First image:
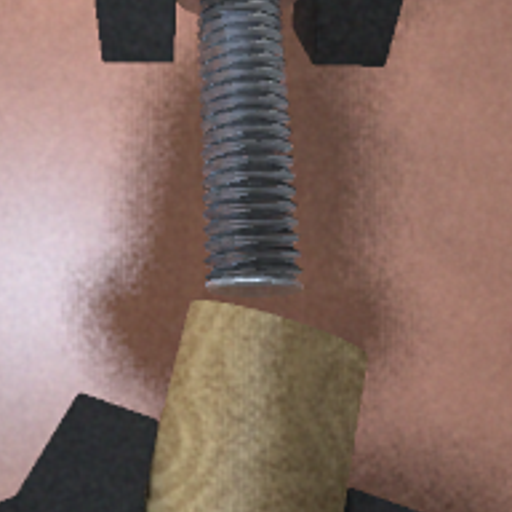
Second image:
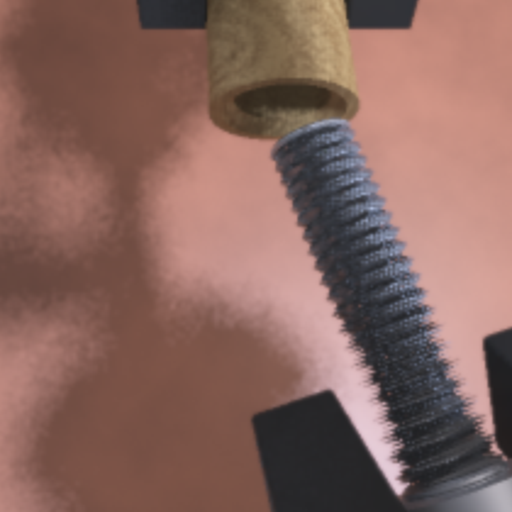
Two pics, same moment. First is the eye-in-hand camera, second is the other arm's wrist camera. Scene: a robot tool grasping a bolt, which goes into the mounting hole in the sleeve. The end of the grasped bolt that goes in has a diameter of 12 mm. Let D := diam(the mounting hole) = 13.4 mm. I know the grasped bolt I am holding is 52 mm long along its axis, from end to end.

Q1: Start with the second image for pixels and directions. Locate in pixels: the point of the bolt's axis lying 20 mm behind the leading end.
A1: (372, 285)
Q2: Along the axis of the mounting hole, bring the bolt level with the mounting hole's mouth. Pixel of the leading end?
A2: (306, 113)
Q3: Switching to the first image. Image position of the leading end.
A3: (254, 291)
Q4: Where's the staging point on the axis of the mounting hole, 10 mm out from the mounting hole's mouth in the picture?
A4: (293, 247)
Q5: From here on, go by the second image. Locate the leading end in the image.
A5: (309, 138)
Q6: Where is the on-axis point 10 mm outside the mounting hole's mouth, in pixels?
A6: (289, 182)
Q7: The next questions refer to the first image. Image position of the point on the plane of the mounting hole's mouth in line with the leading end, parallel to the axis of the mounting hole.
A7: (247, 322)
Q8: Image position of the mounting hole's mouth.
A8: (276, 330)
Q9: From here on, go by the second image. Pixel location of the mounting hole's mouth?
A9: (283, 111)
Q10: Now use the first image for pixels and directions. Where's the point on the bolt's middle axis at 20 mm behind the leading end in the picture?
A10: (245, 131)
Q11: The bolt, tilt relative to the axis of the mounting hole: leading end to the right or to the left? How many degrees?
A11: 16 deg right
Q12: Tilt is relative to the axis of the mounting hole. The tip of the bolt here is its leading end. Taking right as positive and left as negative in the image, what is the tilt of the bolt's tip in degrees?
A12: 16°
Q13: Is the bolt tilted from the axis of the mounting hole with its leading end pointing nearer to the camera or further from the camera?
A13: further
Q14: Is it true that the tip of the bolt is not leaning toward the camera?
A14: Yes
